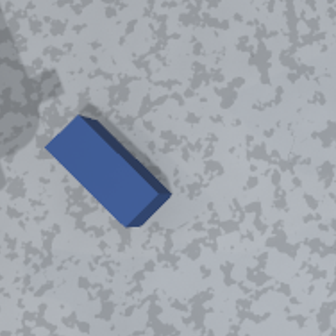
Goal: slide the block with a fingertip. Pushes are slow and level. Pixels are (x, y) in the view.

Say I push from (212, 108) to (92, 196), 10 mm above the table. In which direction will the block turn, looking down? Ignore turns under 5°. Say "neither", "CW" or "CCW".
CW
